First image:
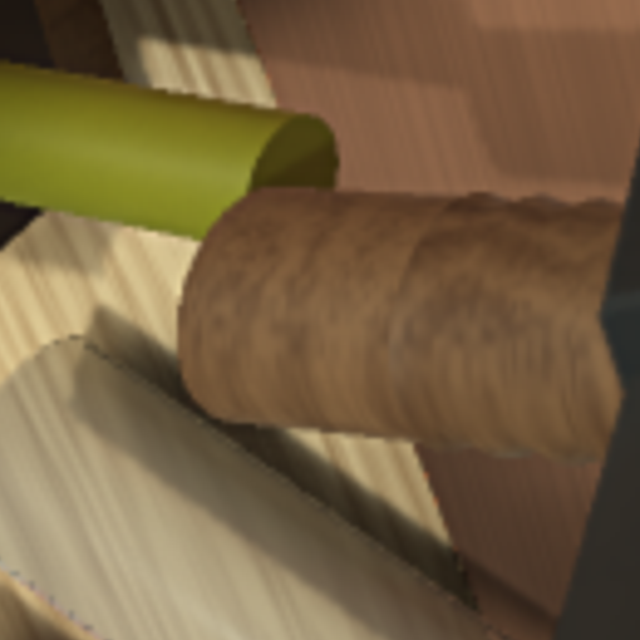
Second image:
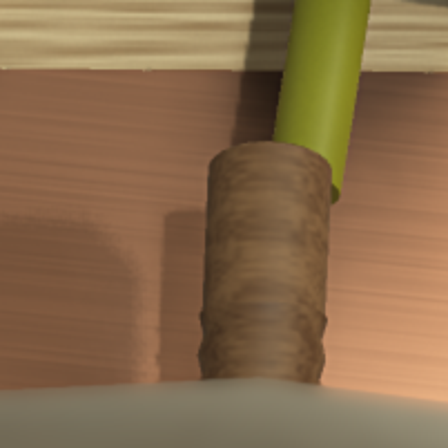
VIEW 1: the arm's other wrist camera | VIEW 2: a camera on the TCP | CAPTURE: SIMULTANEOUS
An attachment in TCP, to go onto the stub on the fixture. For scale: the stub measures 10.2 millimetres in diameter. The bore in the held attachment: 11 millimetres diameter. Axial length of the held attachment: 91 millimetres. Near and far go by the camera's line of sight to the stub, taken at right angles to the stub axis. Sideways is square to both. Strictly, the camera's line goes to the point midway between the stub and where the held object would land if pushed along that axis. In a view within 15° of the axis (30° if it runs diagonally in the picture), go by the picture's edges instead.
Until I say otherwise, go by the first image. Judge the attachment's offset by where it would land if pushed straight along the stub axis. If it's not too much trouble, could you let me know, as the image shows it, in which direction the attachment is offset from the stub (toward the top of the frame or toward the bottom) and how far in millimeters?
Toward the bottom of the frame, 8.2 mm
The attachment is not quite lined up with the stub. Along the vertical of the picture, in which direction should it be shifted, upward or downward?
Upward
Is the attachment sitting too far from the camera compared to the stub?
No
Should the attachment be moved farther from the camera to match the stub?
Yes
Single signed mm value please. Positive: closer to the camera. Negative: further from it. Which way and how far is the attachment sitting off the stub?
1.5
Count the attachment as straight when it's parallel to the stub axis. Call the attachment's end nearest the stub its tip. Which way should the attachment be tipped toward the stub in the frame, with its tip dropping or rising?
rising
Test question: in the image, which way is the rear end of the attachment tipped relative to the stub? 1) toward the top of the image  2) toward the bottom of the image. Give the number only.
1
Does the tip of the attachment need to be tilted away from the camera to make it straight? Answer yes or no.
no
